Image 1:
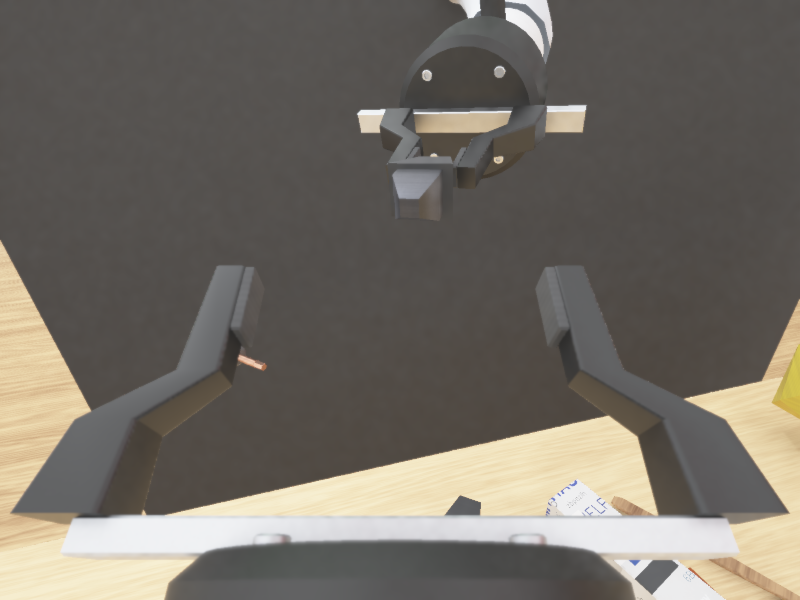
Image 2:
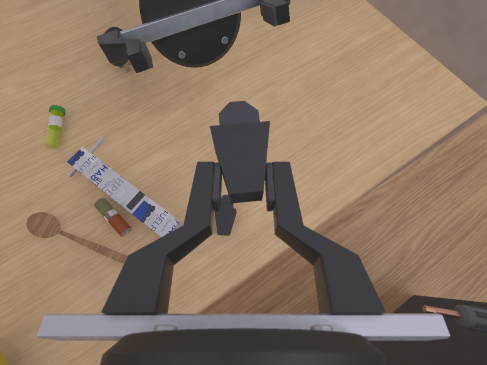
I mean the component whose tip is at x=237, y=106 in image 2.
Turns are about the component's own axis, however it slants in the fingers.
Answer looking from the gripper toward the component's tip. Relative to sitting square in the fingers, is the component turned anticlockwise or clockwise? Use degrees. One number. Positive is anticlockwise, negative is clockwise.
1
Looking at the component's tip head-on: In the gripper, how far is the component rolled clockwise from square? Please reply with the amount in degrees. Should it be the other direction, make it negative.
1
